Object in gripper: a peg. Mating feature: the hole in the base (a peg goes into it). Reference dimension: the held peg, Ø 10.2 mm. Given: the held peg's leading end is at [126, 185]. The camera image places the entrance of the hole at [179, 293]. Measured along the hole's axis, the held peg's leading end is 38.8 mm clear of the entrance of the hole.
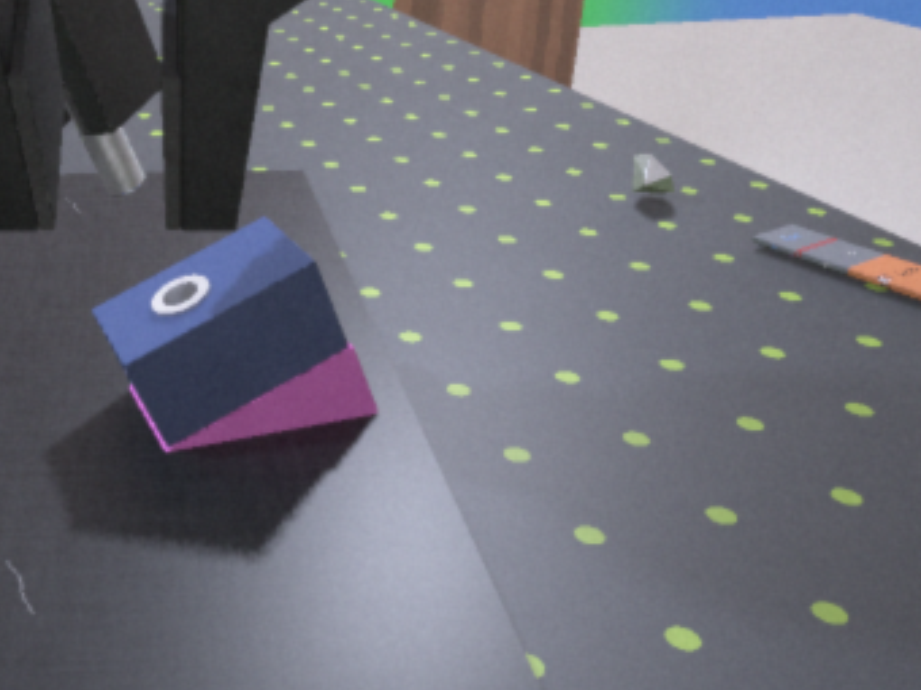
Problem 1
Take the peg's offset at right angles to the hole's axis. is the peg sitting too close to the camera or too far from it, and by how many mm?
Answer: too close to the camera, 7.0 mm
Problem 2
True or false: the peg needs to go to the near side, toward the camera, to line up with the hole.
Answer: False
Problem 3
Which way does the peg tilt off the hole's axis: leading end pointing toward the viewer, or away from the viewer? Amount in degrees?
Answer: 0 degrees
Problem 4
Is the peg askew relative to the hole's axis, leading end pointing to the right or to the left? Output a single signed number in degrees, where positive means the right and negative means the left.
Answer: 0
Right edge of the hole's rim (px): [197, 285]
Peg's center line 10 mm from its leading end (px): [110, 151]
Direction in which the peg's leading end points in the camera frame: [0.37, 0.79, 0.49]
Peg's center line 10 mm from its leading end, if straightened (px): [110, 151]
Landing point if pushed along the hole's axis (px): [184, 305]
